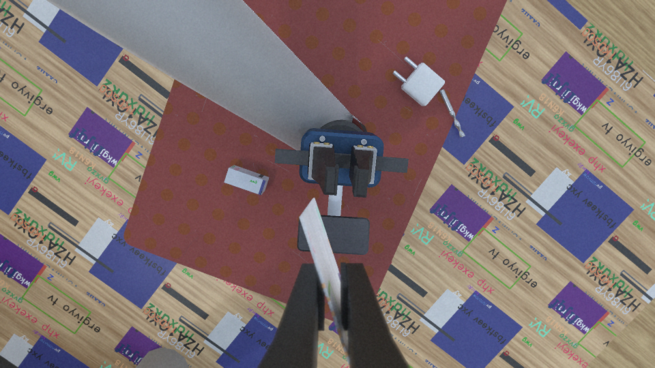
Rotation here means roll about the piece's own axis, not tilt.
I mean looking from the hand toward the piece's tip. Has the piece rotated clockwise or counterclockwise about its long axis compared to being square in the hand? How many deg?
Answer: 18 deg counterclockwise
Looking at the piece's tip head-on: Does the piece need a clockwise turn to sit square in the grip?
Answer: no
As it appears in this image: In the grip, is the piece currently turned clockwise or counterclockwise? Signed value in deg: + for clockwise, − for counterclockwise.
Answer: -18
